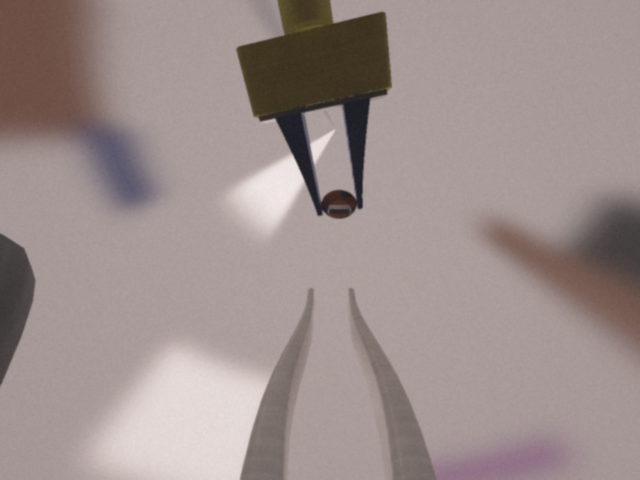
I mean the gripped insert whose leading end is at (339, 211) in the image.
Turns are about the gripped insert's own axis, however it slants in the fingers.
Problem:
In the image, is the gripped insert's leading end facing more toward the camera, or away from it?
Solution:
toward

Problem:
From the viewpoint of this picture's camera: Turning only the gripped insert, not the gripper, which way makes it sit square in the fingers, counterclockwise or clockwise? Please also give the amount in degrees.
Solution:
10° counterclockwise
